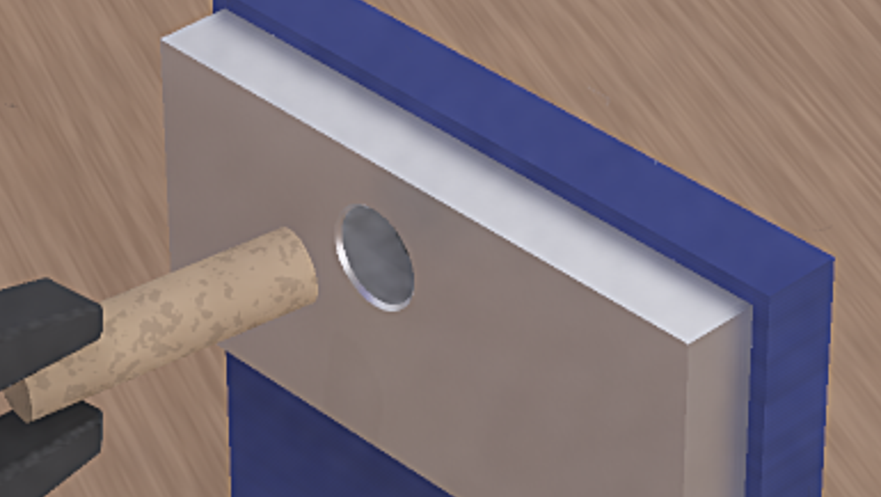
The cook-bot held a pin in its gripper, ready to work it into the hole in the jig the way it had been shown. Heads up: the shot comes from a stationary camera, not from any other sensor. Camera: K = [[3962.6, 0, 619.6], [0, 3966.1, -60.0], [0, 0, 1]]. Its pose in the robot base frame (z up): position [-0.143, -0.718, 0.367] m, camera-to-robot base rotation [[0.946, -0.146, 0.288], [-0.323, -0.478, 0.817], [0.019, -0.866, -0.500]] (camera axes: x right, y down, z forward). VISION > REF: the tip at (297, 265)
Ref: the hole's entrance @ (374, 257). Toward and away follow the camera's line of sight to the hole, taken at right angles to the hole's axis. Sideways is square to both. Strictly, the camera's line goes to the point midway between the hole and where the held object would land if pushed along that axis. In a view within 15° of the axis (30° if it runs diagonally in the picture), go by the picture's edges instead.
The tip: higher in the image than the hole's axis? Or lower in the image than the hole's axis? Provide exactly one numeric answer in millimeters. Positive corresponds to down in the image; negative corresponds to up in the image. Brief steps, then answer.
Tip at (297, 265), hole at (374, 257)
Gap along the axis ≈ 9.3 mm
Pushed straight in, it lands at (362, 230)
Its miss has a component of 29.8 px up in the image
Scale that way ≈ 9.48 px/mm
Offset = 29.8 / 9.48 = 3.1 mm
Answer: -3.1
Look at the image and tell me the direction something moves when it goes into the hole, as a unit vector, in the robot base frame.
[0.89, 0.45, 0.00]
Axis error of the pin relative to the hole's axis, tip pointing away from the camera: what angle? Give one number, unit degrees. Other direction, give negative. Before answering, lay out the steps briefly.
If it were straight, the pin would be seen about 57° from end-on
It's seen about 69° from end-on
Its tail end leans 69 - 57 = 12° away from the camera, so its tip points towards the camera
Answer: -12
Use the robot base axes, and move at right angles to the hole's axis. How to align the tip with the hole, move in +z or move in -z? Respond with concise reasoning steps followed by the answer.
Move down in the image ≈ 3.1 mm, along [0.31, -0.60, -0.73]
Move away from the camera ≈ 0.6 mm, along [-0.33, 0.65, -0.68]
z: 3.1 × -0.73 + 0.6 × -0.68 = -2.7 mm
Answer: -z
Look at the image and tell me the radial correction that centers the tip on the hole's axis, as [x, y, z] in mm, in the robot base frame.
[0.8, -1.5, -2.7]
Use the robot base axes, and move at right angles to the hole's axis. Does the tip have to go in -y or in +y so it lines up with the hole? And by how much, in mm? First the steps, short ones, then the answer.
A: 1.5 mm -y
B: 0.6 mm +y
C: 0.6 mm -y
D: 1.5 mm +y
Move down in the image ≈ 3.1 mm, along [0.31, -0.60, -0.73]
Move away from the camera ≈ 0.6 mm, along [-0.33, 0.65, -0.68]
y: 3.1 × -0.6 + 0.6 × 0.65 = -1.5 mm
Answer: A
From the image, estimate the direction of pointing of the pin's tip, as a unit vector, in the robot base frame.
[0.96, 0.26, 0.07]
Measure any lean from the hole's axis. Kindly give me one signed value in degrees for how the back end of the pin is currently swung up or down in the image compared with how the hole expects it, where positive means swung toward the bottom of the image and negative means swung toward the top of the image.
-5°
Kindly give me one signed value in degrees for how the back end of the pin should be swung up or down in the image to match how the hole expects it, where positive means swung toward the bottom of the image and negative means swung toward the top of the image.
+5°
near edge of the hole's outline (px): (400, 243)
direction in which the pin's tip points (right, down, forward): [0.83, -0.32, 0.46]
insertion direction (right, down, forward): [0.70, -0.35, 0.63]
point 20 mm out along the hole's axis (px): (230, 335)
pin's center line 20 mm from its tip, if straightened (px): (149, 344)
